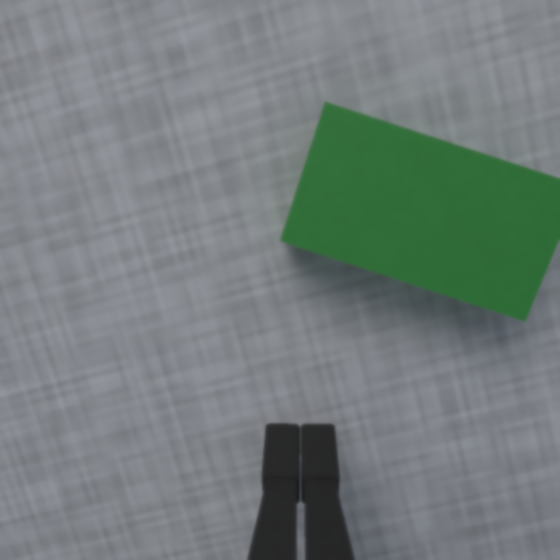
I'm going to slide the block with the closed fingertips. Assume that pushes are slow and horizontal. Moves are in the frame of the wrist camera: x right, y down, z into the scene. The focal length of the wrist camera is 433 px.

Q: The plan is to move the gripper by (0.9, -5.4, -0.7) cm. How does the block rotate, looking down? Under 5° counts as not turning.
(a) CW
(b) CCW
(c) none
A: a

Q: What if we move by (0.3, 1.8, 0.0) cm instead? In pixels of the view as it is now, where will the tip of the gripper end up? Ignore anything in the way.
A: (311, 506)

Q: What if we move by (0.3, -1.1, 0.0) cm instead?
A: (310, 393)
